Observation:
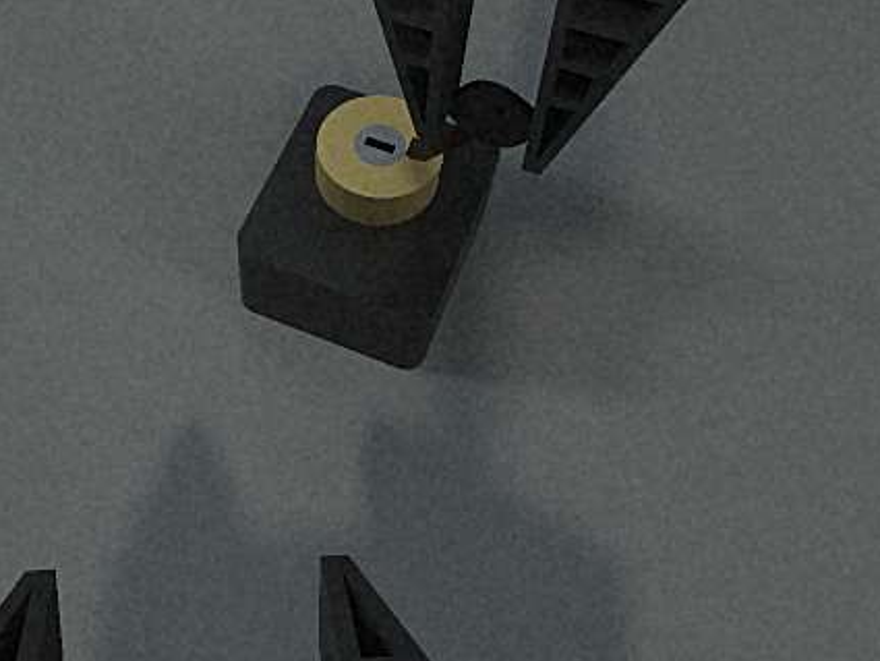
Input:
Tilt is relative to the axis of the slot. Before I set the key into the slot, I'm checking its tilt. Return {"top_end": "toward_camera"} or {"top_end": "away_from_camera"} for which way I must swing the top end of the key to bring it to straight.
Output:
{"top_end": "away_from_camera"}
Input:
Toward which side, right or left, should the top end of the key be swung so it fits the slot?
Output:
left
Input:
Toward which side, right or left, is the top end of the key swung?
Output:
right
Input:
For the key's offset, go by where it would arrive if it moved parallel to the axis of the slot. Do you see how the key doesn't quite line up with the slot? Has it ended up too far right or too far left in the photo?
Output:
It's ended up too far right.
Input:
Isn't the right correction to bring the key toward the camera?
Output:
No
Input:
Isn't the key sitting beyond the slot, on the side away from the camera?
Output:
No
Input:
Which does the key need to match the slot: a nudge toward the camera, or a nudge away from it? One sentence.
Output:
It needs a nudge away from the camera.
